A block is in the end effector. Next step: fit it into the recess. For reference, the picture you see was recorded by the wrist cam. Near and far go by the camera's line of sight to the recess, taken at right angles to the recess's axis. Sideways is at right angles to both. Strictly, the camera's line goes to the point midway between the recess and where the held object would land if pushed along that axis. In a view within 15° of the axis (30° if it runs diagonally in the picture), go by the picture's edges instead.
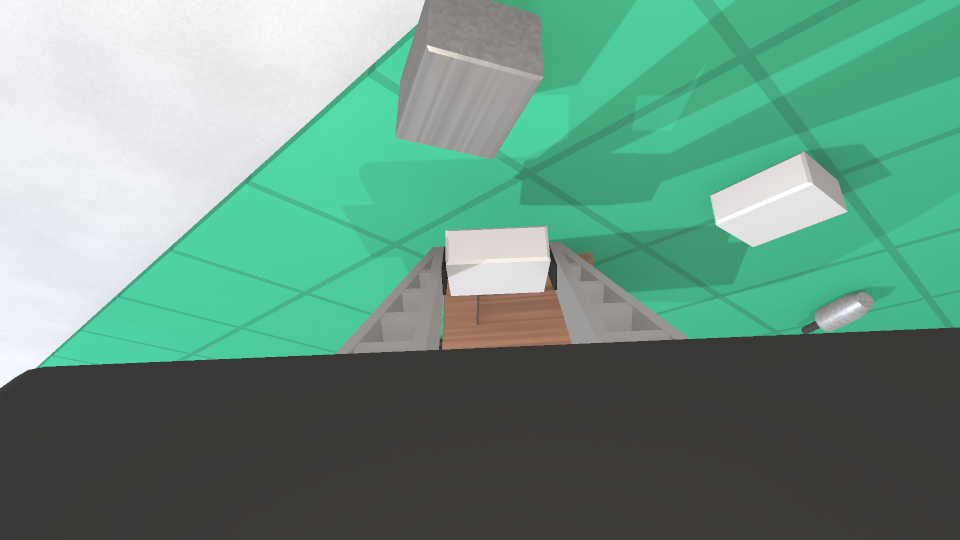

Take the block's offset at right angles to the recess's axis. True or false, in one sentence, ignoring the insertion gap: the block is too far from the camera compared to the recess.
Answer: True, it is too far from the camera.
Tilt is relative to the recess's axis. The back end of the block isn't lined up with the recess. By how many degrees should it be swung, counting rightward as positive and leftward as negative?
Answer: -11°
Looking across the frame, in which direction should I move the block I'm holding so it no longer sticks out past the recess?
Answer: To the right.
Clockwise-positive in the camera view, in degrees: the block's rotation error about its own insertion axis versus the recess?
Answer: -3°
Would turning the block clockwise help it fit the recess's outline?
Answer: Yes.
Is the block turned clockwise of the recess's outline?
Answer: No.
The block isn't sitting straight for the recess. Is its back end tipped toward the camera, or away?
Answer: Toward
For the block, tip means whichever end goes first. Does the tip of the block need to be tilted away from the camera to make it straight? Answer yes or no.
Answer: no
